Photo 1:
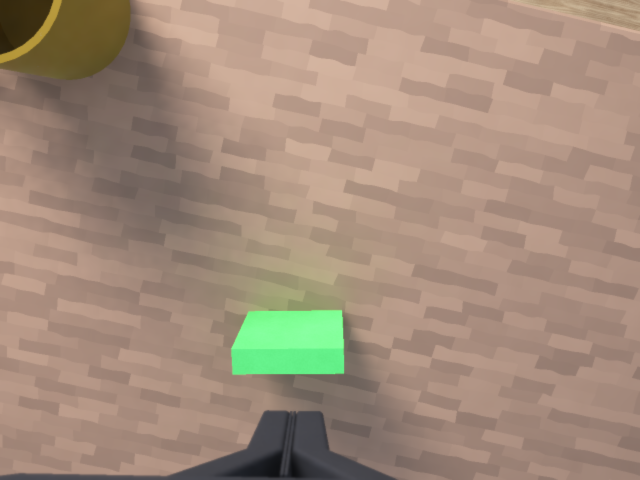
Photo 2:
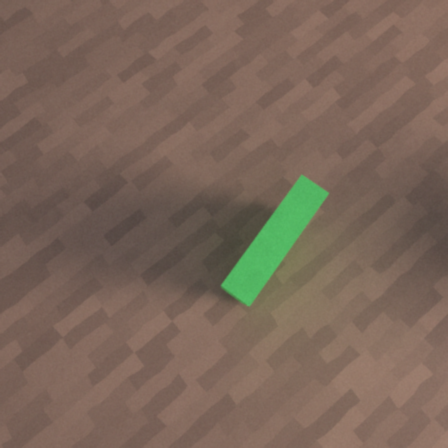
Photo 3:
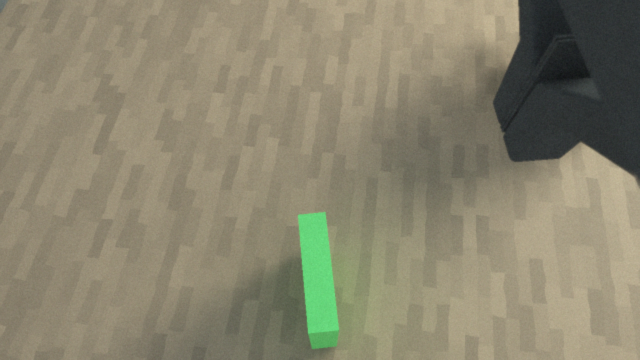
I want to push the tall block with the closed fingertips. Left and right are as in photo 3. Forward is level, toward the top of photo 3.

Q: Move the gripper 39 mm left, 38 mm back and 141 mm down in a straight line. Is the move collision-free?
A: Yes
